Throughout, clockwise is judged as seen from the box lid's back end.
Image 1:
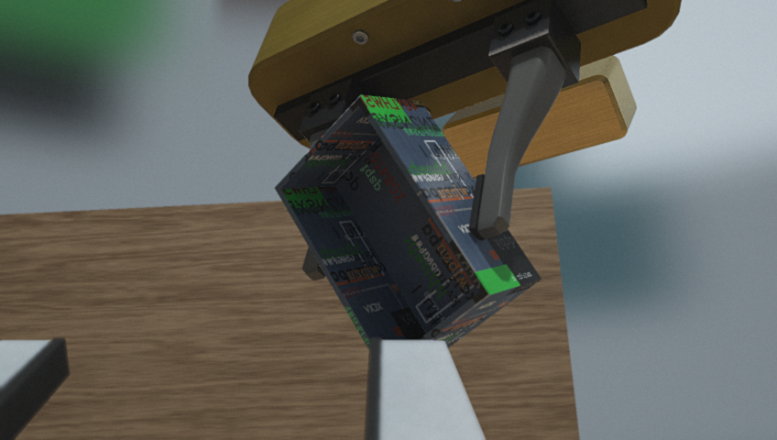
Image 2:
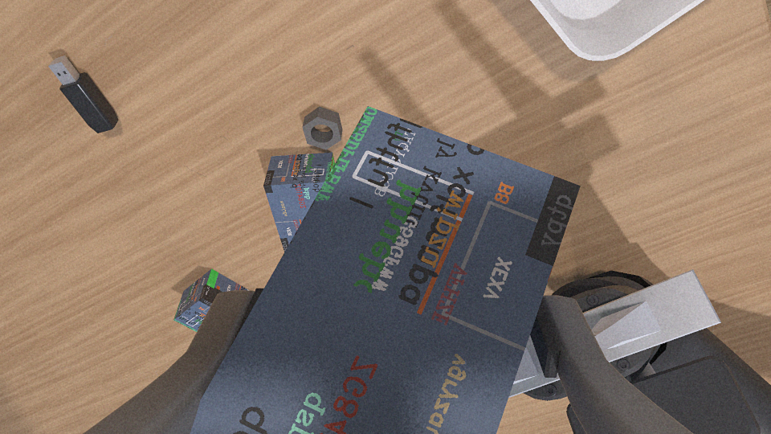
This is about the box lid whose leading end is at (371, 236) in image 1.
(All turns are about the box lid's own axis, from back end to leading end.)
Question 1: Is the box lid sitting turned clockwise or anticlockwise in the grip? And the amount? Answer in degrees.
23° clockwise
